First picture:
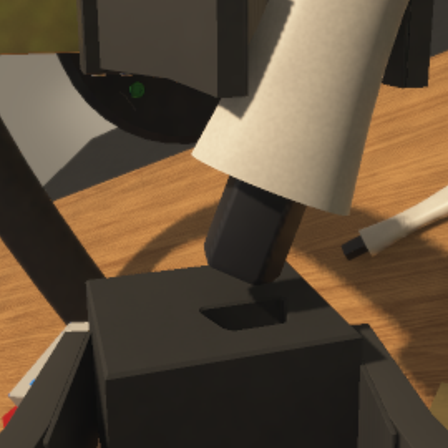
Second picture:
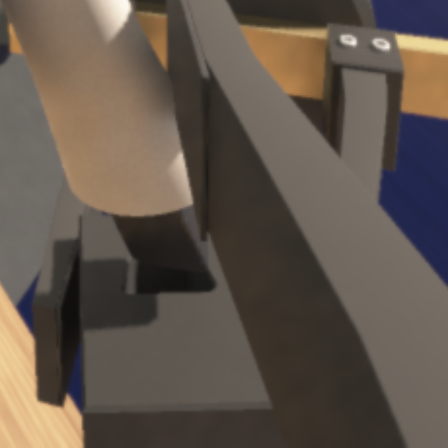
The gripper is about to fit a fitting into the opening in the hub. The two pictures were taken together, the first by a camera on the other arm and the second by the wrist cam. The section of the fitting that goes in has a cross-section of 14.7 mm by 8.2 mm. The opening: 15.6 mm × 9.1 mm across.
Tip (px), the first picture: [235, 271]
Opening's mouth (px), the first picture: [249, 313]
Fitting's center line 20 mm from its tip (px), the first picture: [275, 164]
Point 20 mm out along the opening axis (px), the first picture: [249, 202]
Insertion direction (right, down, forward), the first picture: [0.02, 0.97, 0.22]
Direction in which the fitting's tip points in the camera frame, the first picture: [-0.34, 0.93, 0.11]
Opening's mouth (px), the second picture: [165, 267]
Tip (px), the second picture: [177, 247]
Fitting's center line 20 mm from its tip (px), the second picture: [133, 152]
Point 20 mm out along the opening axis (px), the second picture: [166, 167]
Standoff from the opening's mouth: 0.007 m
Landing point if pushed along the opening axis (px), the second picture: [177, 281]
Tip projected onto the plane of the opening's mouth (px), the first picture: [235, 307]
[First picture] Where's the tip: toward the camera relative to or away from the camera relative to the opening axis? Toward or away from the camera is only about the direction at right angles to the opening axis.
Away
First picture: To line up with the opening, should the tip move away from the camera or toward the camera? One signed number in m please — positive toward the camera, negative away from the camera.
+0.002
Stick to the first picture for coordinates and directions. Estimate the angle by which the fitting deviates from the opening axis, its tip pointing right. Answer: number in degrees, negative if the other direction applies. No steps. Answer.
-21
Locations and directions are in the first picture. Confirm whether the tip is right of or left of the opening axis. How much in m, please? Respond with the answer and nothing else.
0.002 m left
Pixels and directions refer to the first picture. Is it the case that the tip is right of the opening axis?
No
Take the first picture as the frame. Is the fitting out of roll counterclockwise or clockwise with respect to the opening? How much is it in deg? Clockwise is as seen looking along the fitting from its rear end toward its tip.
29 degrees clockwise
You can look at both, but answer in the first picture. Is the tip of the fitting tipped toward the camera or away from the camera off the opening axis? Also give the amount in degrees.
7 degrees toward
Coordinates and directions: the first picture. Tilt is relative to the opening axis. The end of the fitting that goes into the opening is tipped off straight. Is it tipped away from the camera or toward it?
toward
